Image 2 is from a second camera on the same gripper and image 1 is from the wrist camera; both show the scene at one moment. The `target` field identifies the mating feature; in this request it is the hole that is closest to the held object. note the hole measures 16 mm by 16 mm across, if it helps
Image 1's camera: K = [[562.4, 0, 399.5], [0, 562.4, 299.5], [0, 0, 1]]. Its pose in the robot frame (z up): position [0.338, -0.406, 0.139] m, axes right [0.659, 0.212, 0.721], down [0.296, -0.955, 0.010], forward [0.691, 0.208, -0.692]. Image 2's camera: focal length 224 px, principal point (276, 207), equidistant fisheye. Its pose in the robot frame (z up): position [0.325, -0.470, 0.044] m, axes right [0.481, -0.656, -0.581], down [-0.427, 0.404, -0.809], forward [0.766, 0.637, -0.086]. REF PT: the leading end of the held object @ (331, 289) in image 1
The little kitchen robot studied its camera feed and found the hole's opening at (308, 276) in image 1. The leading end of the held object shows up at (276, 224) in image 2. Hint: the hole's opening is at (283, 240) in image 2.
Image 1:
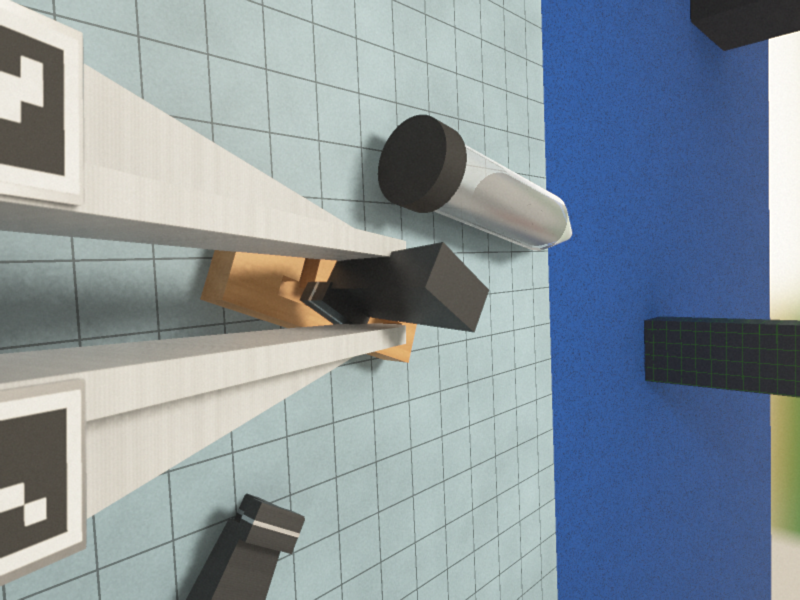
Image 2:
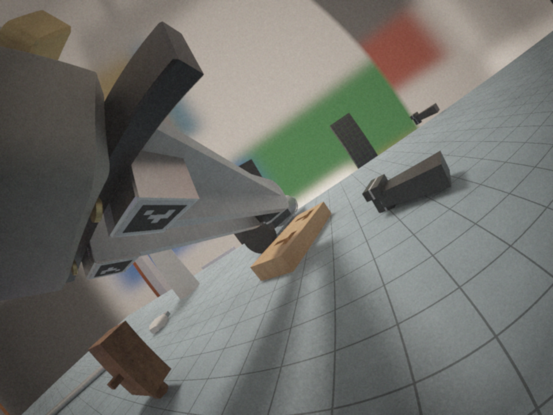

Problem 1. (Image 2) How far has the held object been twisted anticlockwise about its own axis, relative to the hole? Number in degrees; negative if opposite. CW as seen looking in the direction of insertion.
-13
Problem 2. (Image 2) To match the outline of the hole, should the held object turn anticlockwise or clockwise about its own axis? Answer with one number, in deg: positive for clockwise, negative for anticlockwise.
-13
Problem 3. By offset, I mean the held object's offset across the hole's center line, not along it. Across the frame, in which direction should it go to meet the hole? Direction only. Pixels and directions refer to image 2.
left
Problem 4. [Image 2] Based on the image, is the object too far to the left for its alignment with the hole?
No
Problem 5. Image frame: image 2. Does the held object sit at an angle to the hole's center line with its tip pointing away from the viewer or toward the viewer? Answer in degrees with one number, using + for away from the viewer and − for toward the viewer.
0
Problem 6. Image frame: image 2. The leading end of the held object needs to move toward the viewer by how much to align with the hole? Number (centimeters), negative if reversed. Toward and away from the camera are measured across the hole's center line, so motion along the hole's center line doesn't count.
-0.27
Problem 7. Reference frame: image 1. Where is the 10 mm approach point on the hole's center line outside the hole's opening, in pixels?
(331, 275)
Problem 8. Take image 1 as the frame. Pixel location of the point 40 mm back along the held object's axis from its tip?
(449, 288)
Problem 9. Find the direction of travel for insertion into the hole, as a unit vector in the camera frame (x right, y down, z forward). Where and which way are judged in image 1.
[-0.72, -0.01, 0.69]
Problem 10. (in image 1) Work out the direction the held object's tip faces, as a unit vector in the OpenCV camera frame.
[-0.72, -0.01, 0.69]
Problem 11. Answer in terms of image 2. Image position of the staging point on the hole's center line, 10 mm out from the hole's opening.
(274, 228)
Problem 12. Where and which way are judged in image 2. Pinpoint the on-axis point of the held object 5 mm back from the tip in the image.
(272, 217)
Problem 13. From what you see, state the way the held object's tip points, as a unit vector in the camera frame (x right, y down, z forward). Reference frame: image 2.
[0.58, 0.81, 0.09]
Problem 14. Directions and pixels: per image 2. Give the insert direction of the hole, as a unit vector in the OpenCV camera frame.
[0.58, 0.81, 0.09]
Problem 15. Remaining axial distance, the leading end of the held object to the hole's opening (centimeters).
1.16 cm
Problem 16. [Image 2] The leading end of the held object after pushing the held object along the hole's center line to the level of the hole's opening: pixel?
(287, 238)
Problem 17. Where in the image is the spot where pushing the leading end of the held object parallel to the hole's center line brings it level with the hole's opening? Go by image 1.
(304, 289)
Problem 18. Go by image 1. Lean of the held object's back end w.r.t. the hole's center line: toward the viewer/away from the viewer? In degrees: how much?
0°
